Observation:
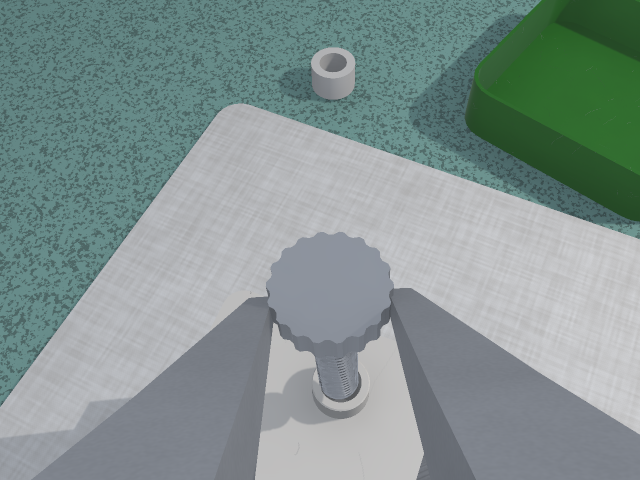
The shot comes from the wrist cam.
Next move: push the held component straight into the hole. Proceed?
No. Shift the held component 0.6 mm right and 2.7 mm away from the camera. Then push it straight in.
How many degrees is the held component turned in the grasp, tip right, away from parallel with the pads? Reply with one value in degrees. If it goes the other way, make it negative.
+1
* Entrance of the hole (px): (340, 381)
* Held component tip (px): (338, 381)
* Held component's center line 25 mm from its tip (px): (335, 347)
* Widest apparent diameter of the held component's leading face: 38 px
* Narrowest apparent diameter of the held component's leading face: 36 px
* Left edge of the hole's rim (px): (319, 381)
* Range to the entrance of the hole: 21.0 cm
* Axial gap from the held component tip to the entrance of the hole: 8.1 mm
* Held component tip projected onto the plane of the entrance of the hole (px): (338, 390)
